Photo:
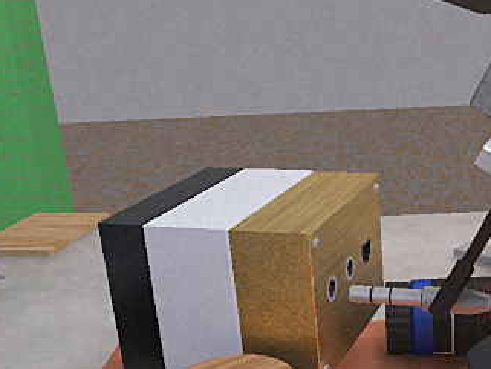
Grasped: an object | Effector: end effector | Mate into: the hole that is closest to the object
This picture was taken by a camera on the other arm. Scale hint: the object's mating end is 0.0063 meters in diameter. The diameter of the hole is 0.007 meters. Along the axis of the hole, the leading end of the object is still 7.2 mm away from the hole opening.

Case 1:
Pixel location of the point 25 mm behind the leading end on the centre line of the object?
(412, 297)
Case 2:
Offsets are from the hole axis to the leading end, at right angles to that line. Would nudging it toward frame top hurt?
No
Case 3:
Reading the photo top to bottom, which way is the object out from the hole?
Toward the bottom
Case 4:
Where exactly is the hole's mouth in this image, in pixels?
(332, 288)
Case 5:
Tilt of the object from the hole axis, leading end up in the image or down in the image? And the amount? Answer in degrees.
0.4° up
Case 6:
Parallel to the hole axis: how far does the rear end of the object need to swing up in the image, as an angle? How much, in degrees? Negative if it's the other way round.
0.4
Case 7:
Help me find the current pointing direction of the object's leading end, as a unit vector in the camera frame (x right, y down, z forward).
[-0.96, -0.06, 0.29]
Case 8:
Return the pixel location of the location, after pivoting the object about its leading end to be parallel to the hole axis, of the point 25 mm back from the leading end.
(412, 297)
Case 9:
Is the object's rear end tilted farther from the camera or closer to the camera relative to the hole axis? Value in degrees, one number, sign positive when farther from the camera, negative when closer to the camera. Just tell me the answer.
-1.7
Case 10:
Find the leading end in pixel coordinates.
(349, 293)
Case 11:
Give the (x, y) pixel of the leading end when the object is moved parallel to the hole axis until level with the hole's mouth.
(332, 292)
